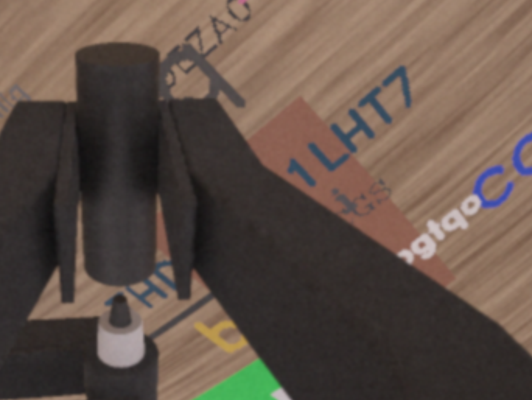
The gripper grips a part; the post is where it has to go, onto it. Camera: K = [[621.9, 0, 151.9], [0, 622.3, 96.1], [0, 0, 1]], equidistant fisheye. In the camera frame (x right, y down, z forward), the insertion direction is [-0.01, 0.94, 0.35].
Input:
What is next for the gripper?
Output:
It's lined up and straight, so guide it straight on.
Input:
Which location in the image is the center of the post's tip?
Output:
(119, 298)
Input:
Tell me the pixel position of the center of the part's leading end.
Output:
(120, 265)
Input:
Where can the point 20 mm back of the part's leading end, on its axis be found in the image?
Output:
(118, 176)
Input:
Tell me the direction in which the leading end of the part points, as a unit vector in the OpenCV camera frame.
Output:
[-0.01, 0.94, 0.35]
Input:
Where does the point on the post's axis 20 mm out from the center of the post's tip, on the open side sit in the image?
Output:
(118, 216)
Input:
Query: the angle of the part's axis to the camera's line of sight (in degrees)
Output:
54°
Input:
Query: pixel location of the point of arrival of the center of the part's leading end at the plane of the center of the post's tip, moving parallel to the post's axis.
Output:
(120, 299)
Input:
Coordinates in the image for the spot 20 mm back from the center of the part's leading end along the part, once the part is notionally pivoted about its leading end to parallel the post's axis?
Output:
(118, 176)
